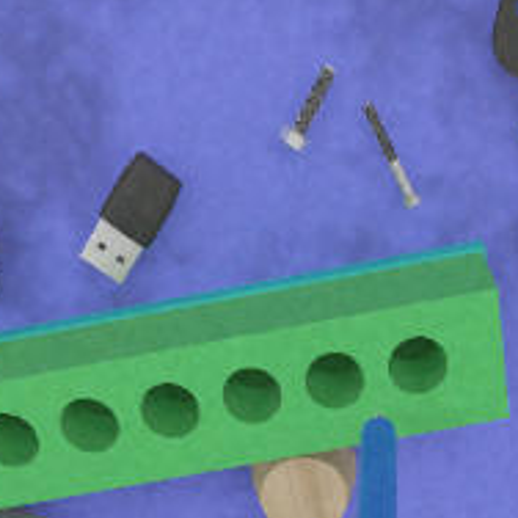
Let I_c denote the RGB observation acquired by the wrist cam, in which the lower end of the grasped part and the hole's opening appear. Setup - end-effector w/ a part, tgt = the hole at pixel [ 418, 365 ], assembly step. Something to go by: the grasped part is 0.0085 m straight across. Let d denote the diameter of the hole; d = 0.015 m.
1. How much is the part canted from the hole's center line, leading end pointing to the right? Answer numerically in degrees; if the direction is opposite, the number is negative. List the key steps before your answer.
Leading end at (379, 413)
50 mm back along its center line: (377, 503)
If it were straight, that would be at (392, 513)
The difference has a component of 13.1 px to the left
At about 4.62 px/mm, that's 13.1 / 4.62 = 2.8 mm
Its tail end leans asin(2.8 / 50) = 3° that way, so its leading end points to the right
=> +3
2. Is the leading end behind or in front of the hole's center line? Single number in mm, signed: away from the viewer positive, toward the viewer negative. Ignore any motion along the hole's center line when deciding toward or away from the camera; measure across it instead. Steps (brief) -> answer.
Leading end at (379, 413), hole at (418, 365)
Gap along the axis ≈ 2.0 mm
Pushed straight in, it lands at (378, 410)
Its miss has a component of 36.0 px away from the viewer
Scale that way ≈ 3.75 px/mm
Offset = 36.0 / 3.75 = 9.6 mm
=> +9.6
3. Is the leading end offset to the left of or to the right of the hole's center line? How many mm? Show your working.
Leading end at (379, 413), hole at (418, 365)
Gap along the axis ≈ 2.0 mm
Pushed straight in, it lands at (378, 410)
Its miss has a component of 46.7 px to the left
Scale that way ≈ 3.96 px/mm
Offset = 46.7 / 3.96 = 11.8 mm
=> 11.8 mm left
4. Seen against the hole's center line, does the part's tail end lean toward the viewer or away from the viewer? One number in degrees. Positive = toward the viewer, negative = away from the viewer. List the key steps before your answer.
Leading end at (379, 413)
50 mm back along its center line: (377, 503)
If it were straight, that would be at (392, 513)
The difference has a component of 11.7 px toward the viewer
At about 4.06 px/mm, that's 11.7 / 4.06 = 2.9 mm
Its tail end leans asin(2.9 / 50) = 3° that way, so its leading end points away from the viewer
=> +3
